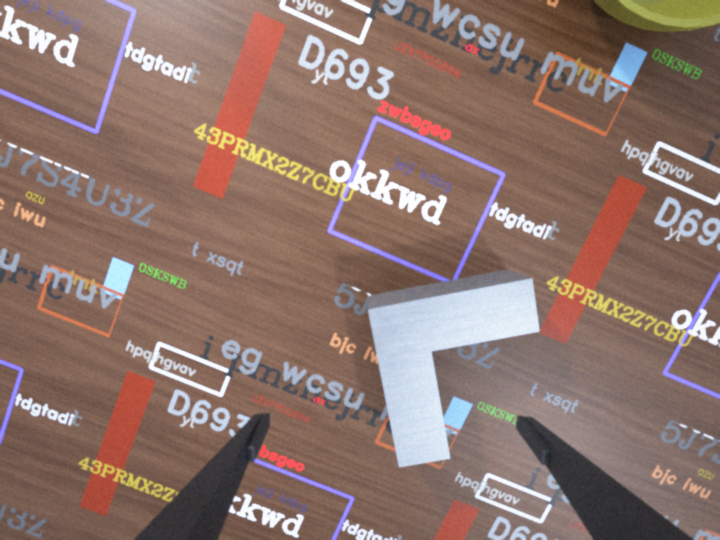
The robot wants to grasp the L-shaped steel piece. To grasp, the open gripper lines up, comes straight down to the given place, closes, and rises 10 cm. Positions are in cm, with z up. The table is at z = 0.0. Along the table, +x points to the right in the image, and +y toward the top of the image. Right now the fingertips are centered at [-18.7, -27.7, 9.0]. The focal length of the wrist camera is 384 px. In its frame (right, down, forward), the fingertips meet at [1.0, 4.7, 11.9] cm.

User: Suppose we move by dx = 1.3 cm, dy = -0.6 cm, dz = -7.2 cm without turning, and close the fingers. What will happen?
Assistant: It's held firmly, and lifts cleanly.
